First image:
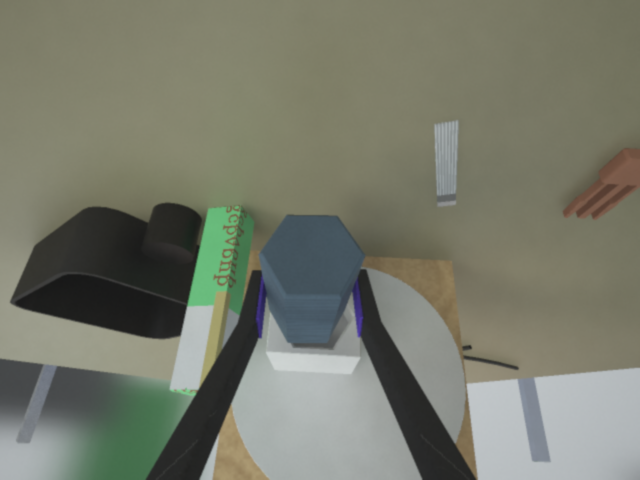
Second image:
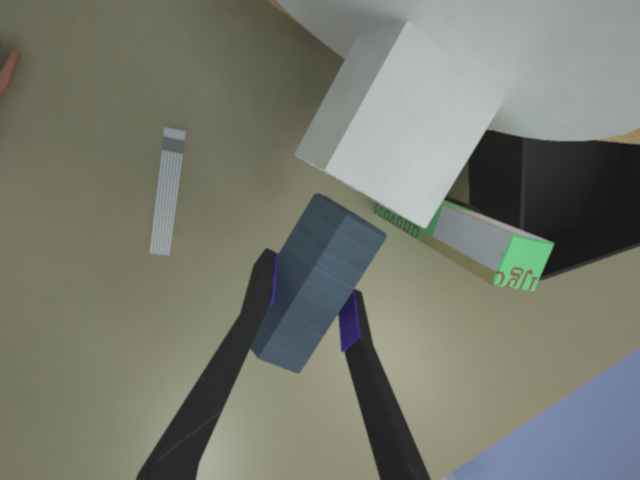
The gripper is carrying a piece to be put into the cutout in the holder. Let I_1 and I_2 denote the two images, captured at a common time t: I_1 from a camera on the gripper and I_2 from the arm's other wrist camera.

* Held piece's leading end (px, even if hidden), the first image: (307,310)
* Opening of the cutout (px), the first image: (315,314)
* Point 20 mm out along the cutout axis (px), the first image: (315,300)
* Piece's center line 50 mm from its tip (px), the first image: (311,266)
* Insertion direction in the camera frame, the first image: [-0.02, 0.46, 0.89]
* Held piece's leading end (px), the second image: (353,214)
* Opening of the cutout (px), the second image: (355,189)
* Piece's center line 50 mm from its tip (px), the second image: (286,322)
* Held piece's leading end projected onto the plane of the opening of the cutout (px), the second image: (364,194)
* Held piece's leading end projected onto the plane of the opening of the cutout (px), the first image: (307,315)
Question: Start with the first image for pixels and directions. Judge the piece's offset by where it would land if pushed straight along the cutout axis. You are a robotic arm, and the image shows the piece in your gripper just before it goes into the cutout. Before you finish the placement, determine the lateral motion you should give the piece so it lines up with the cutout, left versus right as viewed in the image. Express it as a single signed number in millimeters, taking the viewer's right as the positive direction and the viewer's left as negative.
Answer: +3.8 mm
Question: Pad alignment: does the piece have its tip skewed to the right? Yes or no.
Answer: No
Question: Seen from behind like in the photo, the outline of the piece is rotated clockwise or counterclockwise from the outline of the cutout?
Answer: counterclockwise
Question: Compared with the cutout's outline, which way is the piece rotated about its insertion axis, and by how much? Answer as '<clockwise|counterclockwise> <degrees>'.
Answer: counterclockwise 4
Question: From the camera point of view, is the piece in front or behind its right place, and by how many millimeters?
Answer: In front, 0.7 mm
